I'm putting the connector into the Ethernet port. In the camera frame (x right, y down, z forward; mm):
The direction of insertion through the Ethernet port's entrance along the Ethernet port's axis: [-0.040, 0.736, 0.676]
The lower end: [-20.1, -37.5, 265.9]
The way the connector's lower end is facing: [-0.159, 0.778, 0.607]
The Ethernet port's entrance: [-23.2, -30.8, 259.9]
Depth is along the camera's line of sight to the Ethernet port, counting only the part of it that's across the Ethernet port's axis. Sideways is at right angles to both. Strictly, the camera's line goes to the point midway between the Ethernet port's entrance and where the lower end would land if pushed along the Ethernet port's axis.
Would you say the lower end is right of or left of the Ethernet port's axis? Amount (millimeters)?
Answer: 3.7 mm right
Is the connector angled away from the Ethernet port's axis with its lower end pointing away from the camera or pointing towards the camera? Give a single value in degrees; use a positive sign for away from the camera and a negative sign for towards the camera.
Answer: -4
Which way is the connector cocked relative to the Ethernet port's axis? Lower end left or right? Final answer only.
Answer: Left
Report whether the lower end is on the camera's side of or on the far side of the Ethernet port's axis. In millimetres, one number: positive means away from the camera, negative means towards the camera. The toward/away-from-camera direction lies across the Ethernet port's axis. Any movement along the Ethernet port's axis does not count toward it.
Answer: 8.8
